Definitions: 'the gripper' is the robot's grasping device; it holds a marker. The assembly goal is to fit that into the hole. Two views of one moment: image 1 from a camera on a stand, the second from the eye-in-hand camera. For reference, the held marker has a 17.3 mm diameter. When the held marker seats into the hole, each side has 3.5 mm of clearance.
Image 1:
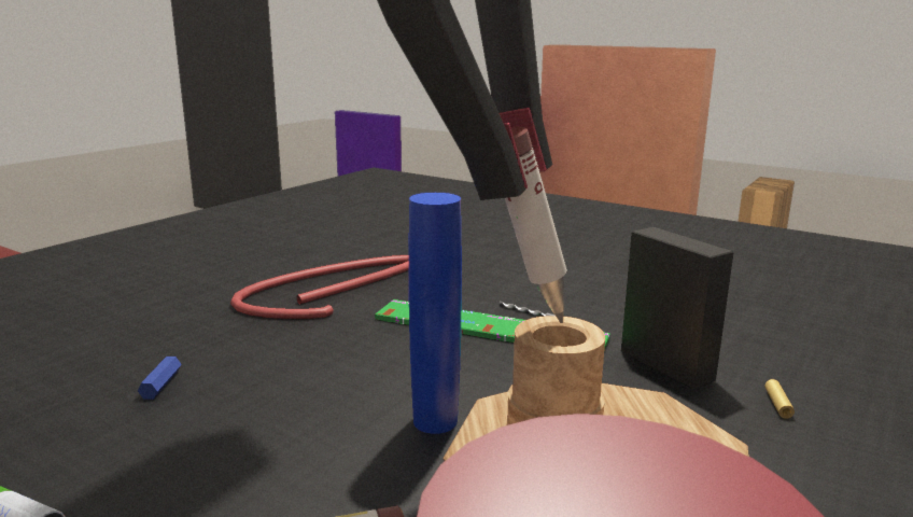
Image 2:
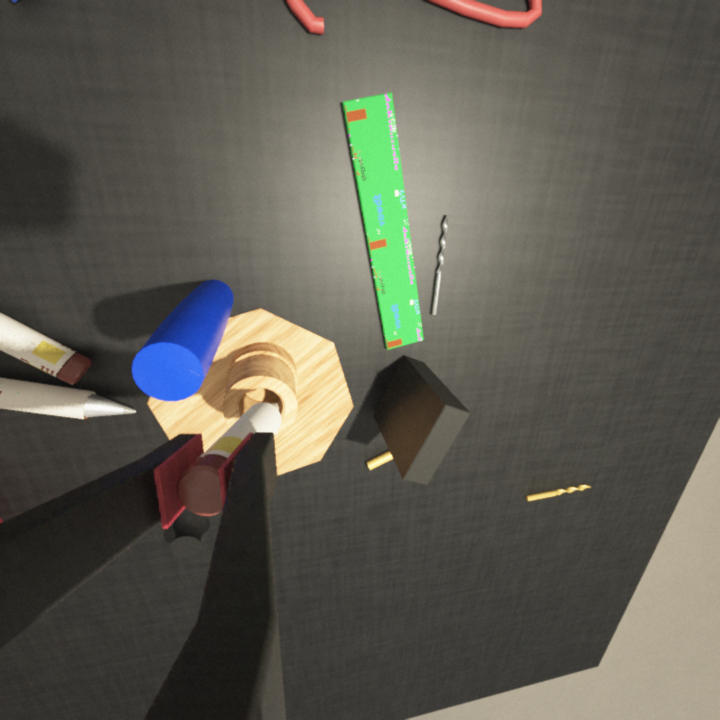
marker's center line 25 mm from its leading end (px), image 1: (548,275)
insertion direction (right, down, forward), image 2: [-0.21, -0.40, 0.89]
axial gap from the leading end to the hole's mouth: 2 mm
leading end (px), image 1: (561,322)
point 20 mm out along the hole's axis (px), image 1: (562,292)

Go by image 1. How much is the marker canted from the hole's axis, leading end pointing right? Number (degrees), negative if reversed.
17

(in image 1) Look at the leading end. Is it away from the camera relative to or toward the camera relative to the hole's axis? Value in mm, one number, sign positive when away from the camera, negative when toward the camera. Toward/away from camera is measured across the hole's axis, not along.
9
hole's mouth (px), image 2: (260,408)
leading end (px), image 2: (276,403)
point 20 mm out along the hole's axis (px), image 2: (259,428)
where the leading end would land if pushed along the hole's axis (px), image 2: (276,402)
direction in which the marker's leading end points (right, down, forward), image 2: [0.02, -0.20, 0.98]

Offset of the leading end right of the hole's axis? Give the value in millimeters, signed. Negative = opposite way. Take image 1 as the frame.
1

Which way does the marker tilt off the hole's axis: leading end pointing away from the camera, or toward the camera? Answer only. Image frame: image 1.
away

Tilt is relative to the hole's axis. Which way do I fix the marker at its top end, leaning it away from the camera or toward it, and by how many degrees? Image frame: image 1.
Away from the camera, 7°
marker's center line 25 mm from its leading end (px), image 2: (263,418)
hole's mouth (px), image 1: (559,333)
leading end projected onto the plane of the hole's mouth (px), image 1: (561,325)

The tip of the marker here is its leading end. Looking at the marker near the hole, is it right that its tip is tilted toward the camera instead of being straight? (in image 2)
No

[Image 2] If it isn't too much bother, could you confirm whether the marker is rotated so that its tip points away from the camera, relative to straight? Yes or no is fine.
Yes

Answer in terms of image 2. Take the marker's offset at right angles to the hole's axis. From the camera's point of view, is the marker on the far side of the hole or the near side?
The near side
